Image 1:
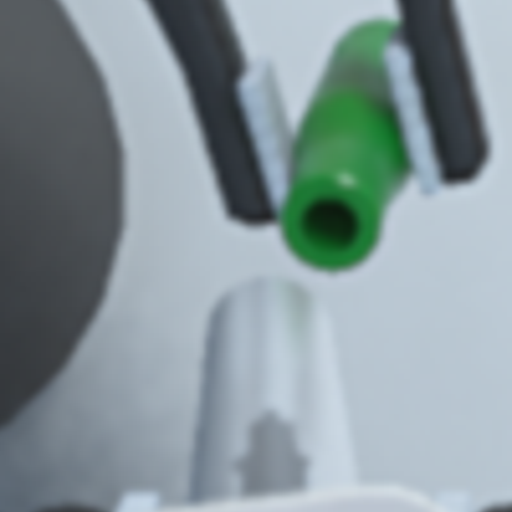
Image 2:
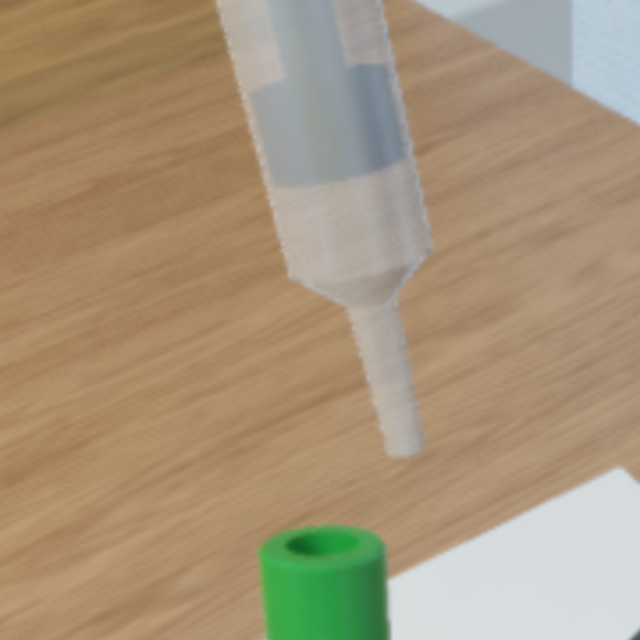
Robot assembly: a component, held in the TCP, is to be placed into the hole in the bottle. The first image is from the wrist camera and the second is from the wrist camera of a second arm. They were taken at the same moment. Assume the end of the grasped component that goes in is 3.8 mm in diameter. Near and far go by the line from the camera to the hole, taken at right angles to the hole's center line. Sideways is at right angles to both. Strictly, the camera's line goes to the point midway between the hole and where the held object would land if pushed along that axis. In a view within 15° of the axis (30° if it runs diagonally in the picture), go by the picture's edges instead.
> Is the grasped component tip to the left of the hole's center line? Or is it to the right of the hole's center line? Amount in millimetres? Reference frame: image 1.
left, 3.0 mm
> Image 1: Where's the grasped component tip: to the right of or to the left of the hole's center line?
left
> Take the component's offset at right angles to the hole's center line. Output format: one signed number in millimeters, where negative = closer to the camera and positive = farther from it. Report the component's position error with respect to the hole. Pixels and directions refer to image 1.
7.2
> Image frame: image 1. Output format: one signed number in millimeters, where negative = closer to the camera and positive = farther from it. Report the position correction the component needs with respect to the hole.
-7.2
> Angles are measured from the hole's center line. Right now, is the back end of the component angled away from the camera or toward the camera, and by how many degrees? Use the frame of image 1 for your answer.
Toward the camera, 11 degrees
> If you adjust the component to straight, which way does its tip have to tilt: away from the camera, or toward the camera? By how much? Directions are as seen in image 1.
Toward the camera, 11 degrees
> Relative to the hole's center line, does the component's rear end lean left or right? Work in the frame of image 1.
right
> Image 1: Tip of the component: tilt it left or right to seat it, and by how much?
Right by 5°
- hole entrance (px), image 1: (330, 225)
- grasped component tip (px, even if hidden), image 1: (267, 302)
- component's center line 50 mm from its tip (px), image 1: (272, 443)
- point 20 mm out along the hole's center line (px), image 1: (305, 295)
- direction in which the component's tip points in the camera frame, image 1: [-0.17, -0.24, 0.96]
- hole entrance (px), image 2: (322, 543)
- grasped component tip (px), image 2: (406, 449)
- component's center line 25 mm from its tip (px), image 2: (327, 120)
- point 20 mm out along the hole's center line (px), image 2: (304, 282)
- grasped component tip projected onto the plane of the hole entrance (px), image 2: (409, 525)
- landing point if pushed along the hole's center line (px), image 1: (276, 280)
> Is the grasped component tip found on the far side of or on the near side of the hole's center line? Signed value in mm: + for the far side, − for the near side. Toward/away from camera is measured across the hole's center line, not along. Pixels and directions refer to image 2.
3.5
